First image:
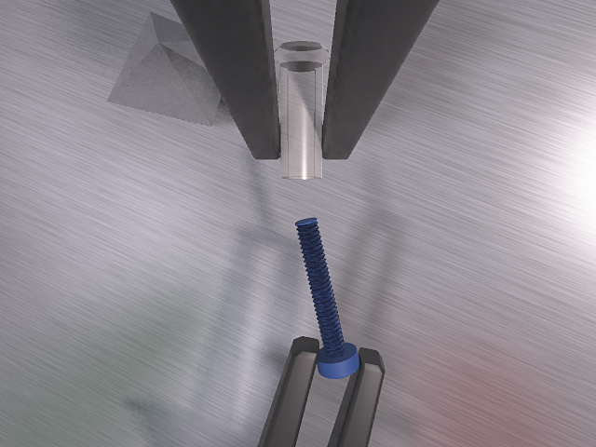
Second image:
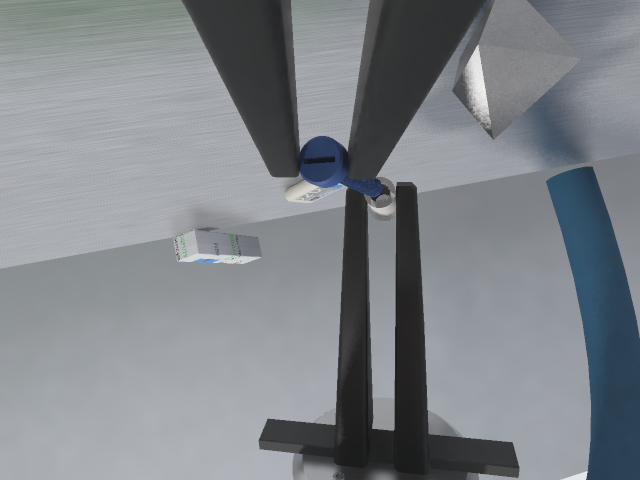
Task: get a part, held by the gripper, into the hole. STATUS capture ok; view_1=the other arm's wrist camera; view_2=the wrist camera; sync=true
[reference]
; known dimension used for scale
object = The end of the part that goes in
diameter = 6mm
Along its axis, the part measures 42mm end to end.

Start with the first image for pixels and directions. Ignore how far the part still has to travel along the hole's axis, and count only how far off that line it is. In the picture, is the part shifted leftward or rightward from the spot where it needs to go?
It's shifted rightward.
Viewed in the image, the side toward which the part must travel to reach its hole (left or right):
Left
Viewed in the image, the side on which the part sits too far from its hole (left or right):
Right
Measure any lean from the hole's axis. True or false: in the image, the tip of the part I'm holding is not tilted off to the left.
False
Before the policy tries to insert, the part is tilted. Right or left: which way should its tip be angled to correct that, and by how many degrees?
Right, 13 degrees
